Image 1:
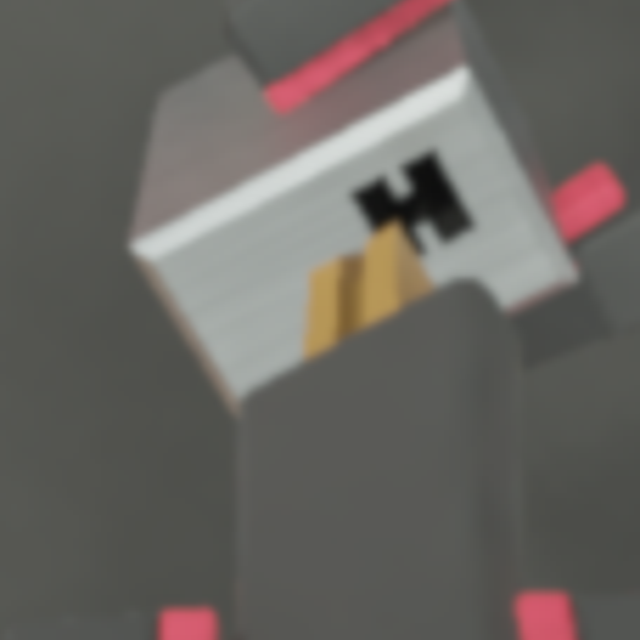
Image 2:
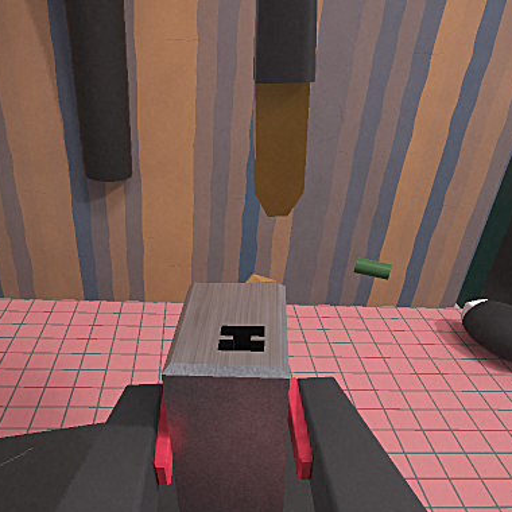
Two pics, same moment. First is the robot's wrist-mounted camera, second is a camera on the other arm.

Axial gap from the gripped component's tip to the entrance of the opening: 19.7 mm
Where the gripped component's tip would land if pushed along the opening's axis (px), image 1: (368, 160)
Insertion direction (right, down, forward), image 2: [0.04, 0.85, 0.53]
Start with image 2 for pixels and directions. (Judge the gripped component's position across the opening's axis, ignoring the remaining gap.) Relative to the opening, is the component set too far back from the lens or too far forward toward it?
Too far back from the lens, 1.0 mm.
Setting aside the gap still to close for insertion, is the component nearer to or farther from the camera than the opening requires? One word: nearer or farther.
farther
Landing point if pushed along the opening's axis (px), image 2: (273, 334)
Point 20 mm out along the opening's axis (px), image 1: (430, 322)
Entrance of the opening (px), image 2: (242, 338)
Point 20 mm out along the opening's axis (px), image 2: (240, 214)
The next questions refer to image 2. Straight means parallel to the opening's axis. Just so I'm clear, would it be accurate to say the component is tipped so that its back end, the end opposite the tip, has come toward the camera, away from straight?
No
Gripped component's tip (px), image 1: (379, 264)
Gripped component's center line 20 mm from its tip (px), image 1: (377, 411)
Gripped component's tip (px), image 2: (276, 213)
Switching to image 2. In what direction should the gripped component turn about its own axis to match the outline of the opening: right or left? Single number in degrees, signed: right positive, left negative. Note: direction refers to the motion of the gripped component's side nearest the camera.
-3
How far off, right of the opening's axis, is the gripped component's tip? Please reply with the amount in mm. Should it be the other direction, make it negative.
5.0
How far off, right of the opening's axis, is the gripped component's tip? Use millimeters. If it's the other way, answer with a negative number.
5.0
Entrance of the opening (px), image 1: (413, 210)
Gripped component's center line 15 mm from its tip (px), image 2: (280, 90)
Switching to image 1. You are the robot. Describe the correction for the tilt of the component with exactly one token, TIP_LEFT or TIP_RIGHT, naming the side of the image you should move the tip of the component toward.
TIP_LEFT
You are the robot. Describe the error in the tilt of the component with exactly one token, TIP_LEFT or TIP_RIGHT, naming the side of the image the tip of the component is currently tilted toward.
TIP_RIGHT
